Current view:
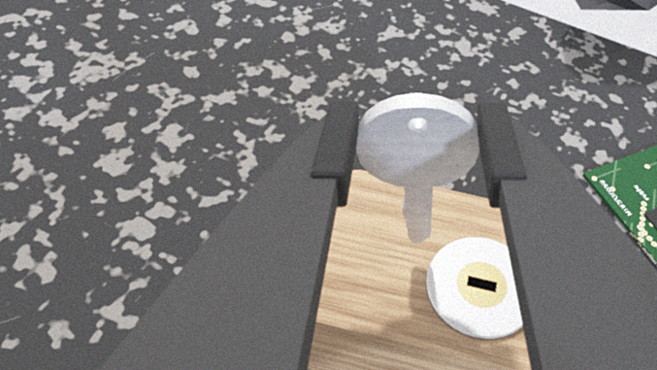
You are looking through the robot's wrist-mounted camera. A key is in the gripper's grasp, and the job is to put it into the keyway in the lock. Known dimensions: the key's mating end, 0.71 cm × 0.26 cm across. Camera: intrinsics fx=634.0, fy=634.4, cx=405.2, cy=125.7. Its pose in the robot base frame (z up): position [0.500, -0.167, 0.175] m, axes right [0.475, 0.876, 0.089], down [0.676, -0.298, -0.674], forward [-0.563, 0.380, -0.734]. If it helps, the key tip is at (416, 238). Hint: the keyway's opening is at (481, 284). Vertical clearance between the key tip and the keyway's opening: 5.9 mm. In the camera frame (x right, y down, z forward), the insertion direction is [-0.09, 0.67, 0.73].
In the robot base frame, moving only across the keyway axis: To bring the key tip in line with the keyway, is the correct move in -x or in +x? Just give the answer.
+x

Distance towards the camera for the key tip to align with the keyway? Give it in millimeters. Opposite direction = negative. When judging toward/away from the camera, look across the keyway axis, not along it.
3.7

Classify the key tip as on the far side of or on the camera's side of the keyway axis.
far side

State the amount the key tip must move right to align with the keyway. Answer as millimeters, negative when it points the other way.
18.8

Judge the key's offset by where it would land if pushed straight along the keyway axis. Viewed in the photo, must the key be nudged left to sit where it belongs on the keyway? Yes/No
No

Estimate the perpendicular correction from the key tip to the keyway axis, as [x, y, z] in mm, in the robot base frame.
[15.8, 10.9, 0.0]

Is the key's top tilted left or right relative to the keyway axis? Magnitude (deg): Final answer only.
5° left

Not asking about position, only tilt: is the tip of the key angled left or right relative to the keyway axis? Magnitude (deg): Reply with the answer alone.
5° right

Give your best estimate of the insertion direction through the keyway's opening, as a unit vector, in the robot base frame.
[0.00, 0.00, -1.00]

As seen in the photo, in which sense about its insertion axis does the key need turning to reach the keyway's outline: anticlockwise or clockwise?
clockwise

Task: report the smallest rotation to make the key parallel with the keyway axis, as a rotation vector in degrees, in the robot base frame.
[-4, 3, 0]

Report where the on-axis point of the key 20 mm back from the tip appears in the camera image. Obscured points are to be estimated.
(417, 189)

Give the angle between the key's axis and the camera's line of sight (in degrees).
34

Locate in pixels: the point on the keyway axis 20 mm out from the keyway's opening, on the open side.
(497, 241)

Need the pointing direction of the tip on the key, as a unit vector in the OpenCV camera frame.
[0.00, 0.69, 0.72]

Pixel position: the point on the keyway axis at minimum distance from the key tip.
(486, 272)

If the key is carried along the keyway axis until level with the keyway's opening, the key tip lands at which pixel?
(414, 250)

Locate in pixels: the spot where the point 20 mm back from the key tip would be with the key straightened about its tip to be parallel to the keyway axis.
(425, 191)
